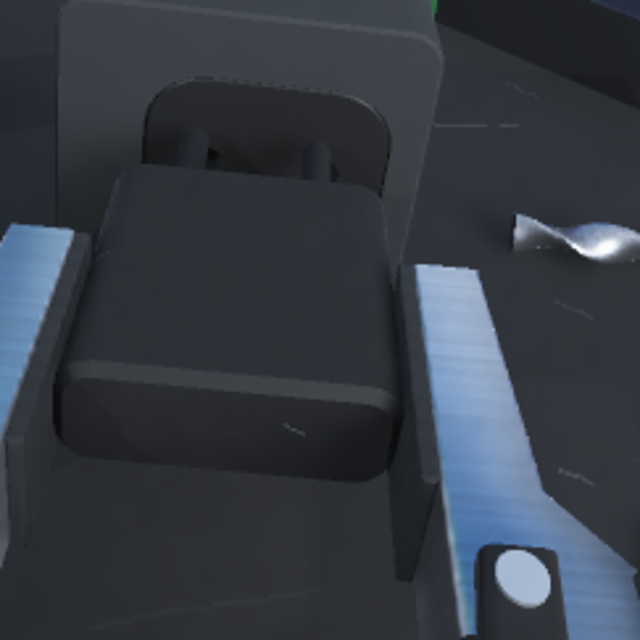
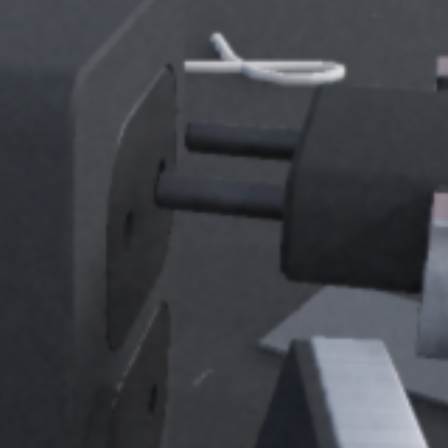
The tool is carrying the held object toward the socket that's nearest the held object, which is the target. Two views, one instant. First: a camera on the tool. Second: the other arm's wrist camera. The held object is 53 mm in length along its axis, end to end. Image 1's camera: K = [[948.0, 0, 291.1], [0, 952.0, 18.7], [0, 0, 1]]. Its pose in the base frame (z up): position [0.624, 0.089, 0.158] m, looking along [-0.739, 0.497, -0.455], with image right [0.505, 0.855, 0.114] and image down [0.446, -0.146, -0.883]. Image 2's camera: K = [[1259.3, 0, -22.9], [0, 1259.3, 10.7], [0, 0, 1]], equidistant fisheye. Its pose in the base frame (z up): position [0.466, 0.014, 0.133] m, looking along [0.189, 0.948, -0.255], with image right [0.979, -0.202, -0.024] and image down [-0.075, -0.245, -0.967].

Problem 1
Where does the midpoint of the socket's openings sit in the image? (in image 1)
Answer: (263, 167)
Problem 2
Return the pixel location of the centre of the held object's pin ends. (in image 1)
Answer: (256, 144)
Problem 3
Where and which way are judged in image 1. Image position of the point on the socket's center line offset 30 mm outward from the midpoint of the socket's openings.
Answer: (252, 299)
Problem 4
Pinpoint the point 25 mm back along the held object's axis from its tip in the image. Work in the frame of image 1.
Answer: (244, 252)
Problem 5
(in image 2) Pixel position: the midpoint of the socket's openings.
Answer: (145, 203)
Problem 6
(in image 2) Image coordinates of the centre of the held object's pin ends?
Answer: (172, 161)
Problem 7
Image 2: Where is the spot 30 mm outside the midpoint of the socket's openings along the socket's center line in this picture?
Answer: (371, 226)
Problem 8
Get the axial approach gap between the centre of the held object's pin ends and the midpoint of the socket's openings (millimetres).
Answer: 4
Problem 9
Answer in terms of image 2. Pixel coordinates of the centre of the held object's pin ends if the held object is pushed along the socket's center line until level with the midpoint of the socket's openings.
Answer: (143, 158)
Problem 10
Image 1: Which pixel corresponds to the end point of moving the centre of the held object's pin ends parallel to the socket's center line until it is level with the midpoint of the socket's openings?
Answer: (257, 130)
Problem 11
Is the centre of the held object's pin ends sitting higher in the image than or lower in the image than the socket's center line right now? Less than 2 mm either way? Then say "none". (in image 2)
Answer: Higher
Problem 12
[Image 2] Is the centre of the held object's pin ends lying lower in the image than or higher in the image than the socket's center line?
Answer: Higher
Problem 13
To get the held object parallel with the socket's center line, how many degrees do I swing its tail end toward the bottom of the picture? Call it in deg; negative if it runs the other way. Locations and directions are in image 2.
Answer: 0
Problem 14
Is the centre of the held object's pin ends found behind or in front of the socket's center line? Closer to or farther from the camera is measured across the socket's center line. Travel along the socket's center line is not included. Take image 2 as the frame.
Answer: In front
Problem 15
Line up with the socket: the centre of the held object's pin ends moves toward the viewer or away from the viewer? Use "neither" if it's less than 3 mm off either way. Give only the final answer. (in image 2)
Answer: Away
